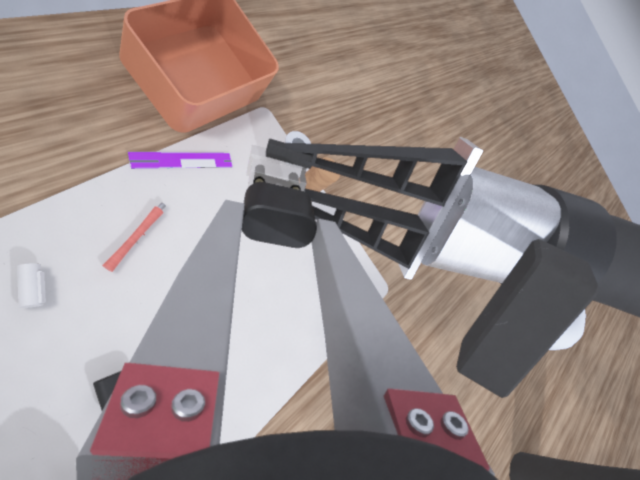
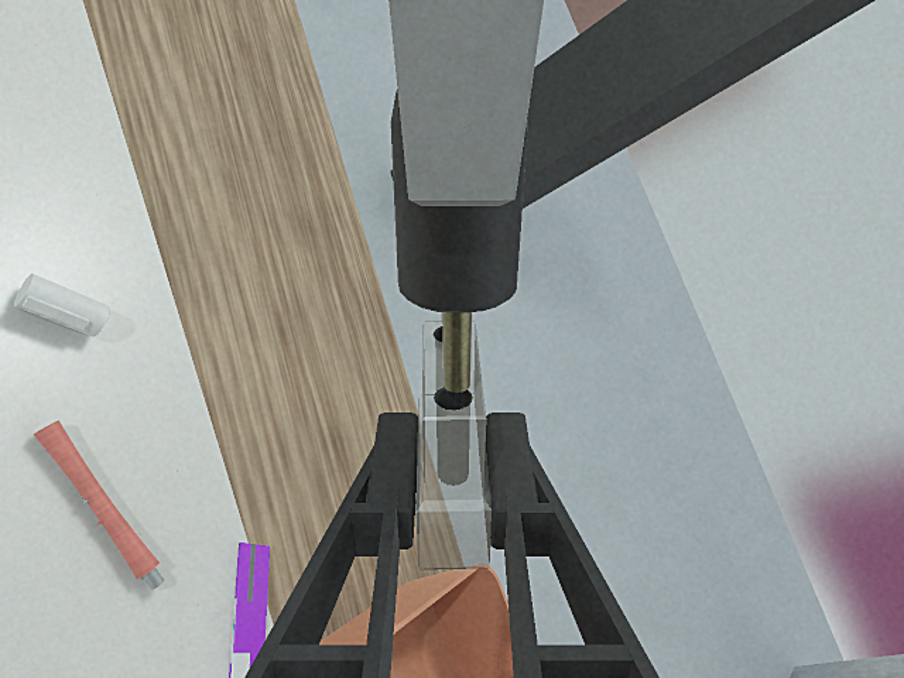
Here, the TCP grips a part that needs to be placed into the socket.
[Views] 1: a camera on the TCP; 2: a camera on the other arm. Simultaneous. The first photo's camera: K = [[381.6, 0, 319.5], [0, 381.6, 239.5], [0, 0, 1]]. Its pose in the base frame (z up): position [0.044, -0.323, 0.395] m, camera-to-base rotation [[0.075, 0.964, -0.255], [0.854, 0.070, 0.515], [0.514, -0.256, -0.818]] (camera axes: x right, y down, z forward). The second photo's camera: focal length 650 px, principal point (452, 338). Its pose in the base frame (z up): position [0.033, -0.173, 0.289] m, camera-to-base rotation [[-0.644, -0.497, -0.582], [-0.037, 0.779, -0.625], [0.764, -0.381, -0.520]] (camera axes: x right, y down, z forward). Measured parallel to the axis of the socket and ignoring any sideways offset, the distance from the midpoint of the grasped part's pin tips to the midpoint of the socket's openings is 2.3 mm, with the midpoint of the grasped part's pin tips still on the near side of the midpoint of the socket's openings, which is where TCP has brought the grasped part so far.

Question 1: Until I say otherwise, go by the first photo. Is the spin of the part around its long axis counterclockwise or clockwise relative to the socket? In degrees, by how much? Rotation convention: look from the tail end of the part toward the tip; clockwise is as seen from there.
0°
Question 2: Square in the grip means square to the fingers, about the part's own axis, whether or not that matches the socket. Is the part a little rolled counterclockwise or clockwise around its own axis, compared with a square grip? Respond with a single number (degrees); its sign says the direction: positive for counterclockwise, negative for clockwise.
0
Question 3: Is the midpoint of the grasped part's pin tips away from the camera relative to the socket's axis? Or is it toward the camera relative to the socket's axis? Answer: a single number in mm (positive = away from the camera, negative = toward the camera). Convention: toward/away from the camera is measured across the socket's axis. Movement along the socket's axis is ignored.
-1
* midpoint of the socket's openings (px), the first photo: (277, 185)
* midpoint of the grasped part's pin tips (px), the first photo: (277, 186)
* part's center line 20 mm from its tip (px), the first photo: (278, 204)
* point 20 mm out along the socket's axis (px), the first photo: (277, 203)
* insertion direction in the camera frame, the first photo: [-0.11, -0.53, 0.84]
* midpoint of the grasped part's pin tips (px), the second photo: (454, 352)
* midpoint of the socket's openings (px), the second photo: (451, 363)
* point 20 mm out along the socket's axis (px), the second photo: (451, 261)
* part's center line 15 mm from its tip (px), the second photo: (455, 276)
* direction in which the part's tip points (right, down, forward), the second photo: [-0.01, 0.83, 0.56]
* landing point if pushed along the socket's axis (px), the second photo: (454, 363)
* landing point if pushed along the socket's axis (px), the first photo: (277, 184)
